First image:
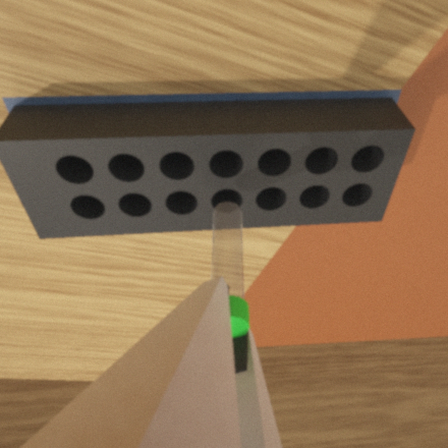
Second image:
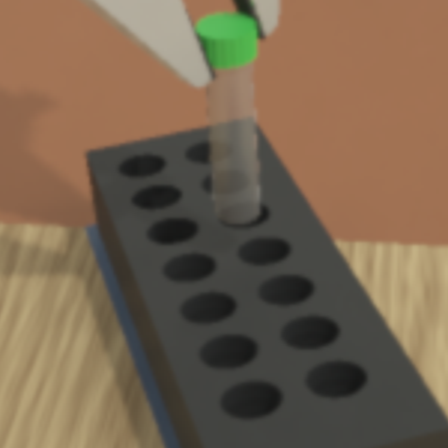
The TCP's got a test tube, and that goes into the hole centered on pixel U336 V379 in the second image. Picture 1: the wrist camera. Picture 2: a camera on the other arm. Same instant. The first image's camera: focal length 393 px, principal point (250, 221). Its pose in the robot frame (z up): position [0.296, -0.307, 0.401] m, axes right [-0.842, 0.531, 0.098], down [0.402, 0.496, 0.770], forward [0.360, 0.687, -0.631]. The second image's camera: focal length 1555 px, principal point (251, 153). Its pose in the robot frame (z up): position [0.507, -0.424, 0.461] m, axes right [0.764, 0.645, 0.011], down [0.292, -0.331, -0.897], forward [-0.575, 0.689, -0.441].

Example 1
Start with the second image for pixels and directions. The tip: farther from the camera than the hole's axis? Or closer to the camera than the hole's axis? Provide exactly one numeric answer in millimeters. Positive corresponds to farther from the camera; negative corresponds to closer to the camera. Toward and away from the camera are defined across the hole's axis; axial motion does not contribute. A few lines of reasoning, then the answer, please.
The second image: tip at (238, 213), hole at (336, 379)
The first image: tip at (227, 211), hole at (87, 207)
Let g be the gap along the axis, d the offset away from the second image's camera, and s the offset to the right in the second image
s ≈ -14.2 mm
In the second image it looks 31.6 mm out along the axis: 0.81 g + 0.59 d + 0.02 s = 31.6
In the first image it looks 37.6 mm across the axis (right is positive): 0.98 d + 0.2 s = 37.6
Solving: g = 9.3 mm, d = 41.3 mm
Answer: 41.3
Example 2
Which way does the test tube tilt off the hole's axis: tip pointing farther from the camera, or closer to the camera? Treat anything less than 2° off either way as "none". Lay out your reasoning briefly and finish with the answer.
Tip at (238, 213)
30 mm back along its center line: (228, 69)
If it were straight, that would be at (221, 66)
The difference has a component of 4.0 px closer to the camera
At about 2.37 px/mm, that's 4.0 / 2.37 = 1.7 mm
Its rear end leans asin(1.7 / 30) = 3° that way, so its tip points farther from the camera
Answer: farther
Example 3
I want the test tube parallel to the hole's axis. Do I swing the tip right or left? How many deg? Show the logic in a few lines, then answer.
Tip at (238, 213)
30 mm back along its center line: (228, 69)
If it were straight, that would be at (221, 66)
The difference has a component of 6.5 px right
At about 5.69 px/mm, that's 6.5 / 5.69 = 1.1 mm
Its rear end leans asin(1.1 / 30) = 2° that way, so its tip points left
Answer: right, 2°
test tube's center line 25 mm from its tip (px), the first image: (227, 279)
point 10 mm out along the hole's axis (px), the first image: (81, 230)
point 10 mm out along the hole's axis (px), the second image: (332, 328)
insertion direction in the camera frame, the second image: [0.09, 0.88, 0.46]
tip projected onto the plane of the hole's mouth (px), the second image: (242, 256)
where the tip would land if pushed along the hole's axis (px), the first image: (225, 190)
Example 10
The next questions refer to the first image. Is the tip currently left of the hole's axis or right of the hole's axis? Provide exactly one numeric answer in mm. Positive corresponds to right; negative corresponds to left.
41.5
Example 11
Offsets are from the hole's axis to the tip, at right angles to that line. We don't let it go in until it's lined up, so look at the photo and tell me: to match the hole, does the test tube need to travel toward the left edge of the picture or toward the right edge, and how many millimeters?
Toward the left edge, 41.5 mm
